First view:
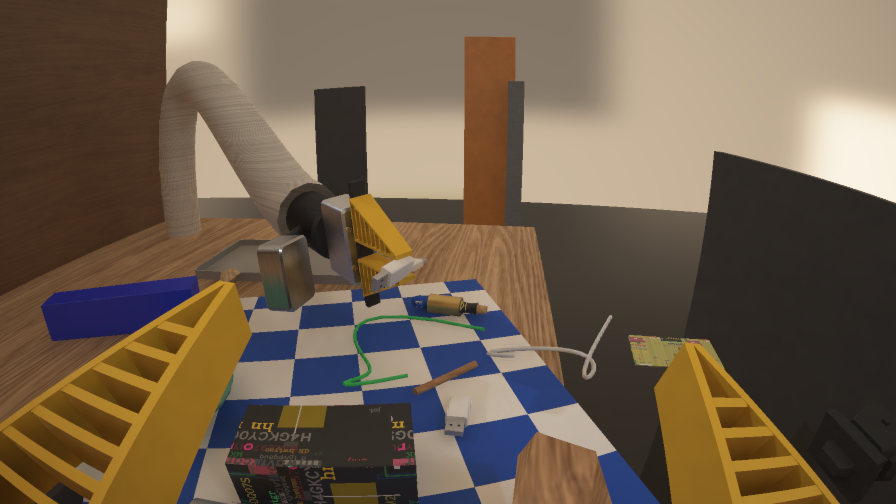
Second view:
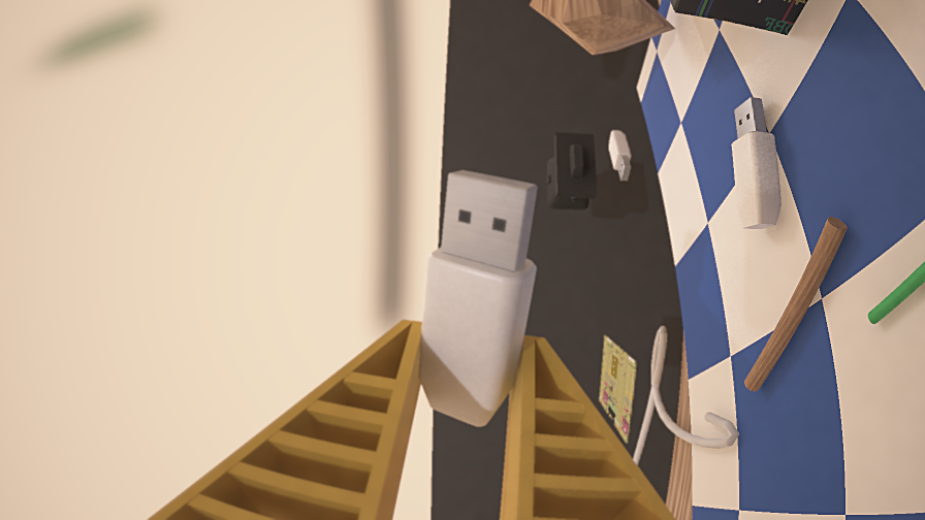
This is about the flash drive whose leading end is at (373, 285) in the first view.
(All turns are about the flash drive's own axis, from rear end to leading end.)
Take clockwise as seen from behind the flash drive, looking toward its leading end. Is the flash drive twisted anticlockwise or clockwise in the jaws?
Anticlockwise

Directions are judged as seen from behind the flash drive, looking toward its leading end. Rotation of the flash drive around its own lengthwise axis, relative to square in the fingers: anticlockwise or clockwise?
Anticlockwise
